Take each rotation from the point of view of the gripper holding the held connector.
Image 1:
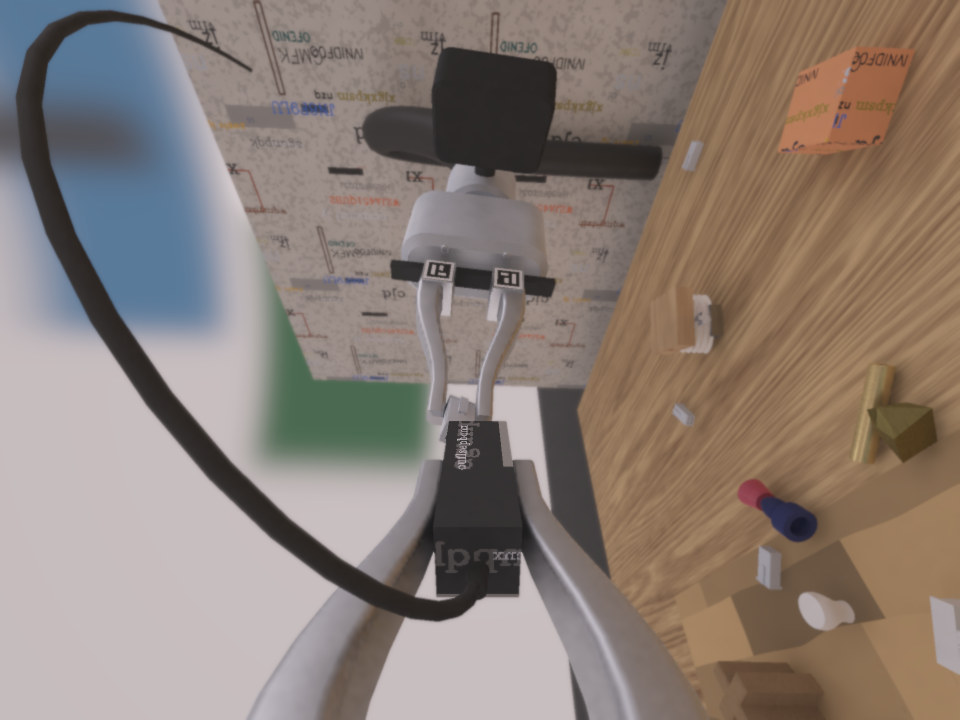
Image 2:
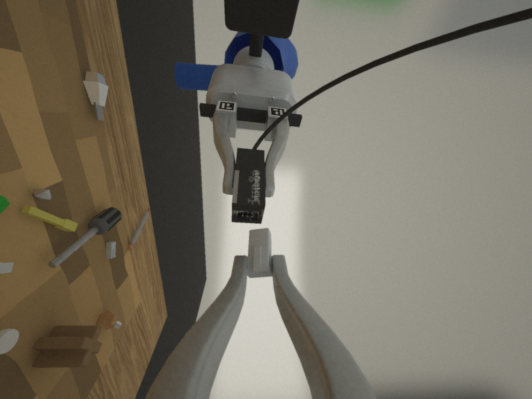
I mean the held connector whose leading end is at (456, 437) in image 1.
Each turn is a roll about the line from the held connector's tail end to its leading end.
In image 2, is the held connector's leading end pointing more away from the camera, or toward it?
away
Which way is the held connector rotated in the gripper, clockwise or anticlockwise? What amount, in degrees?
anticlockwise, 15°
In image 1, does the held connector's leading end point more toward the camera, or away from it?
toward
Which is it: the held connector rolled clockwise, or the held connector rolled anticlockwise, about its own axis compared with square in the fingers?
anticlockwise
